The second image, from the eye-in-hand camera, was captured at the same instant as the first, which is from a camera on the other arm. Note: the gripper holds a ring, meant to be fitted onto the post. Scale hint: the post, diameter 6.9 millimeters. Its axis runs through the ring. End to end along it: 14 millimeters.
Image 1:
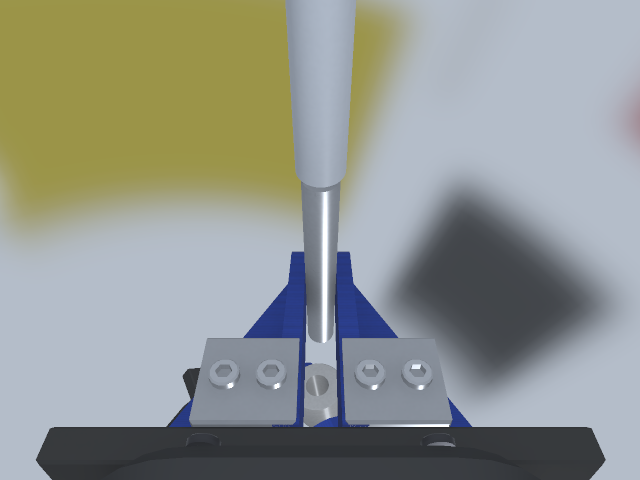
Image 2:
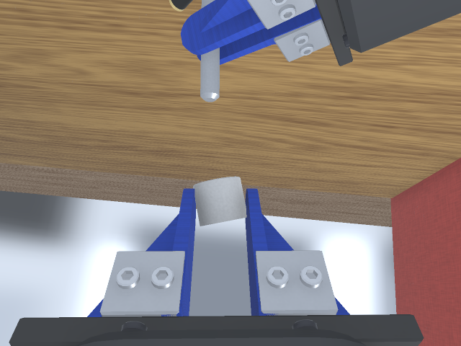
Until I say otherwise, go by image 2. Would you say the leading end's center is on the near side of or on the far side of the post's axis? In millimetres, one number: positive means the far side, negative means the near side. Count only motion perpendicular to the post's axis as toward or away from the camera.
-2.7

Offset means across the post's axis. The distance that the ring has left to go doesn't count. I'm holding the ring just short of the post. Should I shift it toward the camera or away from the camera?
I should shift it away from the camera.

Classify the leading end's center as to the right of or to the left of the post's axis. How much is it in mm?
2.5 mm right

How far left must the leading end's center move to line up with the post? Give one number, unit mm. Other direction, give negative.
2.5

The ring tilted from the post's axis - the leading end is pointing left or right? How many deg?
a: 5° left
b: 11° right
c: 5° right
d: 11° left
d

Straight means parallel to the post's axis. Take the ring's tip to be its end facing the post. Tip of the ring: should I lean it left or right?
Right.

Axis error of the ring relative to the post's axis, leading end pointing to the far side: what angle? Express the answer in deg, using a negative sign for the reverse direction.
-1
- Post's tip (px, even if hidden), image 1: (320, 333)
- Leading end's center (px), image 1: (317, 385)
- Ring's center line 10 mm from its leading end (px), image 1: (320, 400)
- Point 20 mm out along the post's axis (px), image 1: (320, 362)
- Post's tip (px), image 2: (209, 100)
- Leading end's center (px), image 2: (216, 181)
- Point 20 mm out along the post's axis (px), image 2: (209, 154)
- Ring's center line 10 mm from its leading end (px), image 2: (221, 210)
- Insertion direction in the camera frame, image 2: [0.00, -0.99, 0.15]
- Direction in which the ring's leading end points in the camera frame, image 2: [-0.19, -0.97, 0.12]
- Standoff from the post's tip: 30.0 mm
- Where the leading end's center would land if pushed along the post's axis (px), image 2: (217, 97)
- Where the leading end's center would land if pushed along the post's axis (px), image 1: (316, 345)

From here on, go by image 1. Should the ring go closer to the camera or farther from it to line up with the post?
Farther

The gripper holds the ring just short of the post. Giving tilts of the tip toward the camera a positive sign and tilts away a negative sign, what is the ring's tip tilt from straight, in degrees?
-9°

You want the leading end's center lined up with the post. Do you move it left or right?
Right
